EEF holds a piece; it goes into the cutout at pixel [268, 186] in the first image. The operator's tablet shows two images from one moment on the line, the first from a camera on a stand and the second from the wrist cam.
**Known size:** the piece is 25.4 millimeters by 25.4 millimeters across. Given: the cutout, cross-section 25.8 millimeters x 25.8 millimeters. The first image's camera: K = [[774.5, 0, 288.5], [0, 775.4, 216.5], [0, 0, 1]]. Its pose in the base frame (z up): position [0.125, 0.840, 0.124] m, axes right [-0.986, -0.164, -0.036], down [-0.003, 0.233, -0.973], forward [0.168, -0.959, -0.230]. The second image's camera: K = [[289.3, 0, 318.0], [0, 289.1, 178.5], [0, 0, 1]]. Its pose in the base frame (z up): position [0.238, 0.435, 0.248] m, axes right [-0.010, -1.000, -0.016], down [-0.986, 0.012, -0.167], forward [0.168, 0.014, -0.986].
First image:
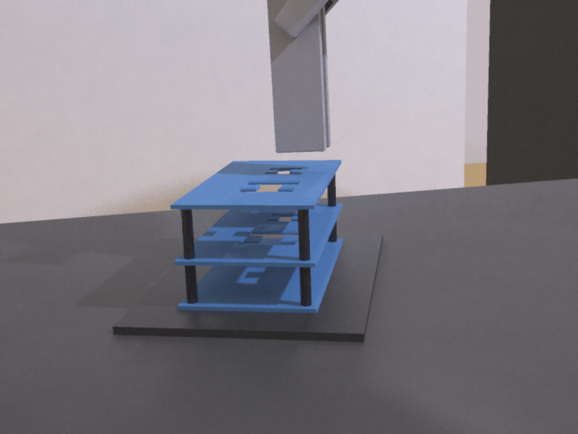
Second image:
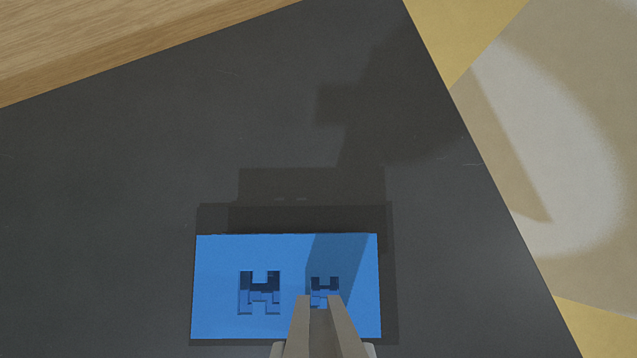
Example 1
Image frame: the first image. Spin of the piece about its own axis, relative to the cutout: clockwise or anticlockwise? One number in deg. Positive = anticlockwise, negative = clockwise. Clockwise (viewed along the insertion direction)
-1

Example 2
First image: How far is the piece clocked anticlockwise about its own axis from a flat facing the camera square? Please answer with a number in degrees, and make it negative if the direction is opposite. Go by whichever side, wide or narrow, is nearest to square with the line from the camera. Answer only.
-10

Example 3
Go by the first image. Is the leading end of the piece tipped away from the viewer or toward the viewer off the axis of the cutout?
toward

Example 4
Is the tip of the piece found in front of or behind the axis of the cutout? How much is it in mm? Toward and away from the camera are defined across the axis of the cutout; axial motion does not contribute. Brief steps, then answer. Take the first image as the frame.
The first image: leading end at [304, 149], cutout at [268, 186]
The second image: leading end at [318, 317], cutout at [259, 291]
Let g be the gap along the axis, d the offset away from the first image's camera, and s the offset to the right in the first image
s ≈ 18.6 mm
In the first image it looks 18.4 mm out along the axis: 0.98 g + 0.19 d = 18.4
In the second image it looks -14.8 mm out along the axis: 0.28 g - 0.8 d + 0.54 s = -14.8
Solving: g = 11.9 mm, d = 35.2 mm
Answer: 35.2 mm behind

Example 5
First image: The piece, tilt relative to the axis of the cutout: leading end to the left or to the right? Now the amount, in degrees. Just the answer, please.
1° right
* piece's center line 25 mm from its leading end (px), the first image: [301, 101]
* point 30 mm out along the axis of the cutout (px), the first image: [266, 124]
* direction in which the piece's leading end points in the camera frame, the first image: [0.05, 0.98, 0.19]
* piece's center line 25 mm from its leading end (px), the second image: [319, 330]
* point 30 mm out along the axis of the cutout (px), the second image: [247, 303]
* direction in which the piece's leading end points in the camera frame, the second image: [-0.02, 0.19, 0.98]
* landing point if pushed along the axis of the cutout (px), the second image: [318, 311]
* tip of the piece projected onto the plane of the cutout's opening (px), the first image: [304, 172]
